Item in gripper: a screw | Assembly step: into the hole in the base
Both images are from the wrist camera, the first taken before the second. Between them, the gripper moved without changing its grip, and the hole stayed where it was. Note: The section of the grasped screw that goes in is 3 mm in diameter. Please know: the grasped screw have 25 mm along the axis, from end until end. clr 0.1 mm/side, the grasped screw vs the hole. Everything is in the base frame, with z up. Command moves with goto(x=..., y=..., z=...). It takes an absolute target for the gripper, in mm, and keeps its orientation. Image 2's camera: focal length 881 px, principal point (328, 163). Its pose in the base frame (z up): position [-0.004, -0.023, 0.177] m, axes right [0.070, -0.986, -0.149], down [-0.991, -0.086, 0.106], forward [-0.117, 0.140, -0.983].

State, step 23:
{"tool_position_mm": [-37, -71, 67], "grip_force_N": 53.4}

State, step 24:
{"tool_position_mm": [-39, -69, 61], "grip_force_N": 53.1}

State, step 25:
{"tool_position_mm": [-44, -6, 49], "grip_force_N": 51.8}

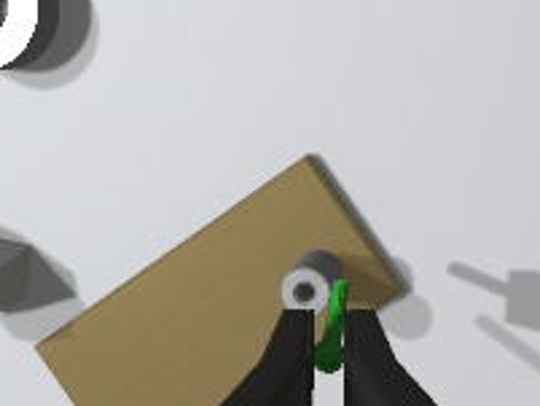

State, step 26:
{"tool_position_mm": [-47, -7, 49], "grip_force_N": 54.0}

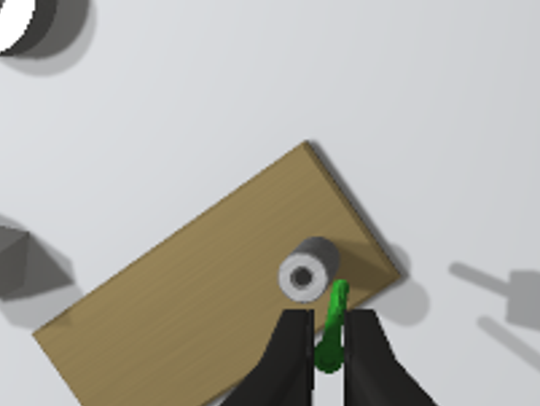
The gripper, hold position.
goto(x=-47, y=-7, z=49)
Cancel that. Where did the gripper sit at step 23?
[-37, -71, 67]
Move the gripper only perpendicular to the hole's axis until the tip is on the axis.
goto(x=-48, y=1, z=49)
